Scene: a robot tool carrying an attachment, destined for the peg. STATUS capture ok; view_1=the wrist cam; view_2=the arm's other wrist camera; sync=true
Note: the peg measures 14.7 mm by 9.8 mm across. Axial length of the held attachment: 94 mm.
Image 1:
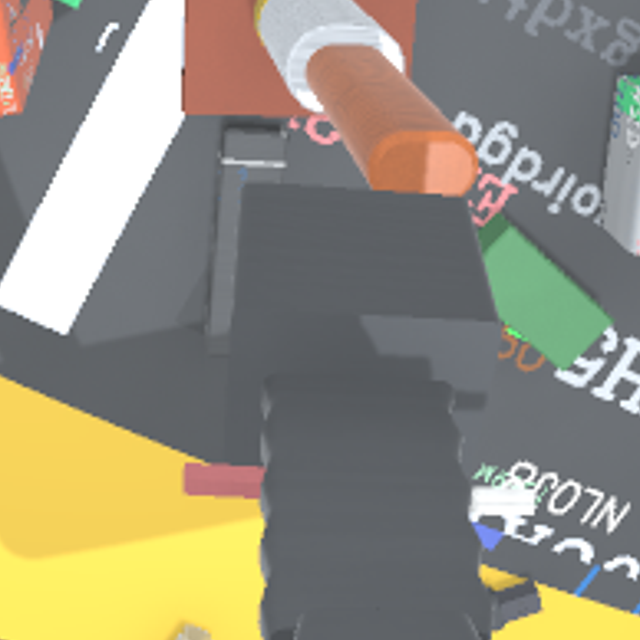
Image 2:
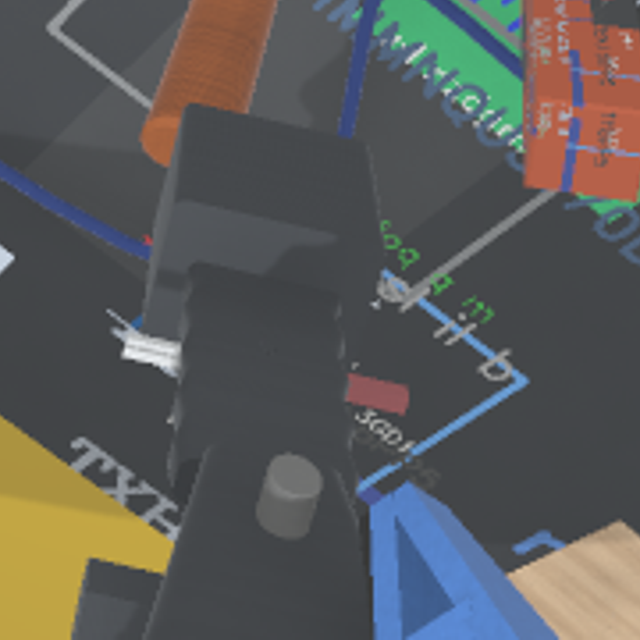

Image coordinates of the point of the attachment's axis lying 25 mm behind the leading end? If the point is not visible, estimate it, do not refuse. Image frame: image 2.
(261,302)

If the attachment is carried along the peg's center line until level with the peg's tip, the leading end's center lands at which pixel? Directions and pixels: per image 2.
(273,133)

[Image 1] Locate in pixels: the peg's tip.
(425,170)

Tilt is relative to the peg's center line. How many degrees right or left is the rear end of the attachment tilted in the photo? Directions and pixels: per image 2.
7° right.

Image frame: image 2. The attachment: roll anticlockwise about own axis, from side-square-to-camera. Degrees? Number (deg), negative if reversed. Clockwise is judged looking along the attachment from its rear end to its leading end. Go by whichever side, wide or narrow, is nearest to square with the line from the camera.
-14

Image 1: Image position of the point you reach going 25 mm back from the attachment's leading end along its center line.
(358,406)

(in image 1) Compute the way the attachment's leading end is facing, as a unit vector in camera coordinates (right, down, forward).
[-0.07, -0.50, 0.86]

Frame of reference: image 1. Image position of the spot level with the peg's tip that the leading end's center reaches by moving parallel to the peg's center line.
(329,229)

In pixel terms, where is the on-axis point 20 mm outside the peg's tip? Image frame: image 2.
(155,247)

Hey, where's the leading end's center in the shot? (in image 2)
(260,187)

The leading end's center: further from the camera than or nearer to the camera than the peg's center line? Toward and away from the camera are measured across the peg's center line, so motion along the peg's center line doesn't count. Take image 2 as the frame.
nearer

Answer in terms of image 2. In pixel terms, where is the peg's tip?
(186,151)

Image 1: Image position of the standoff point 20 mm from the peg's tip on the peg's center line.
(471,227)

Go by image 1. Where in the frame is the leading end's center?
(346,265)

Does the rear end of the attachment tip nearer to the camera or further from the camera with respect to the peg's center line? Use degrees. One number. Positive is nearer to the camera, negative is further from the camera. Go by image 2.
11

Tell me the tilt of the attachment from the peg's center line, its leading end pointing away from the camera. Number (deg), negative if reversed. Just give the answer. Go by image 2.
11
